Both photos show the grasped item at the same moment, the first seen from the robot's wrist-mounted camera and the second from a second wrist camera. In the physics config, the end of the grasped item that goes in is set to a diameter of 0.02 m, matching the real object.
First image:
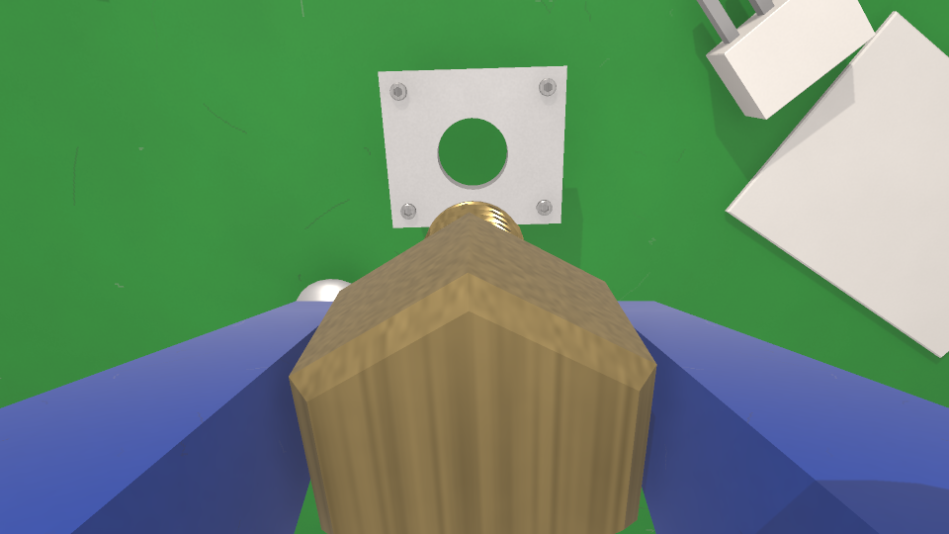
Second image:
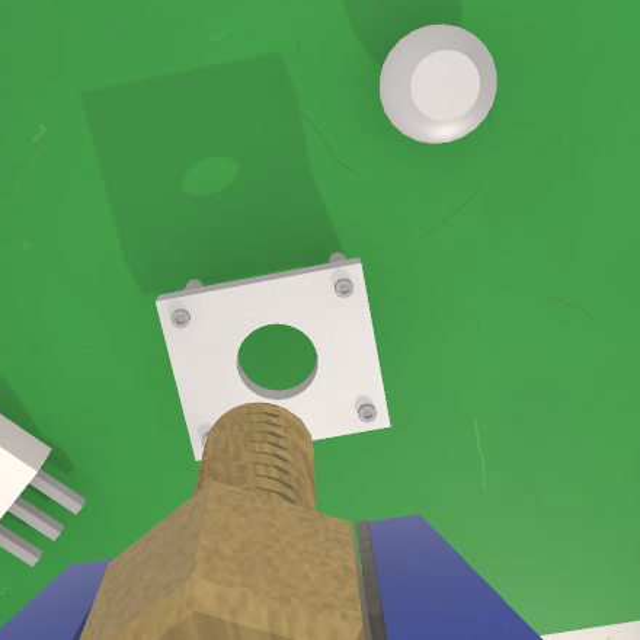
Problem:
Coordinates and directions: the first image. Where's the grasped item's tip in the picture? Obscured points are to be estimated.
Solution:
[473, 247]

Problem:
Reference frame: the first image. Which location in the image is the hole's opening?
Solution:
[472, 154]

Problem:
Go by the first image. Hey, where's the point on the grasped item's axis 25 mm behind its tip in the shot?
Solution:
[474, 305]

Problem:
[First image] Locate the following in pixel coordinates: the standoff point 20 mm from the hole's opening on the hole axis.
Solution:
[472, 167]

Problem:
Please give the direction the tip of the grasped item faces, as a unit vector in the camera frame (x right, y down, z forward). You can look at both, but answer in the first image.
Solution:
[-0.01, -0.38, 0.93]

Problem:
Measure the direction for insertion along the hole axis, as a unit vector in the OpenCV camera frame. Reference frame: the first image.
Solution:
[0.00, -0.38, 0.93]

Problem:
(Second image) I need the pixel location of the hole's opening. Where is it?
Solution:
[277, 362]

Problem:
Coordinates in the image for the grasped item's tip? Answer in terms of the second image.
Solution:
[259, 449]

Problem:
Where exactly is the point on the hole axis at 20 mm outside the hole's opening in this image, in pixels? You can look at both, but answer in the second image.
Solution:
[275, 396]

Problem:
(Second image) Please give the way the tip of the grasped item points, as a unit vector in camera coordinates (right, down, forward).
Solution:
[0.01, -0.24, 0.97]

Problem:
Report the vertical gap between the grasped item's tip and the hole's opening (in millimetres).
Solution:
59

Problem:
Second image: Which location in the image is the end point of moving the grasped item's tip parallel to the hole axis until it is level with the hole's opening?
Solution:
[270, 332]

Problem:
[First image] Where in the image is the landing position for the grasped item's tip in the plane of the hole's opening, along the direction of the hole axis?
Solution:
[474, 182]

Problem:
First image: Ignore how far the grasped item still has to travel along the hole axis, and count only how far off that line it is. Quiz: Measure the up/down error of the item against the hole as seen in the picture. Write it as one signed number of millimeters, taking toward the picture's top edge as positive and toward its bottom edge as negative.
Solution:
-8 mm

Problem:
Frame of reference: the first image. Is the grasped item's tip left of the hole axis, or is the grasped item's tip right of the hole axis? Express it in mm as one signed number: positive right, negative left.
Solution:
0

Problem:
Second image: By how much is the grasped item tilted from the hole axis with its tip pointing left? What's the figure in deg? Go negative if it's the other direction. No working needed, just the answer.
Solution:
0
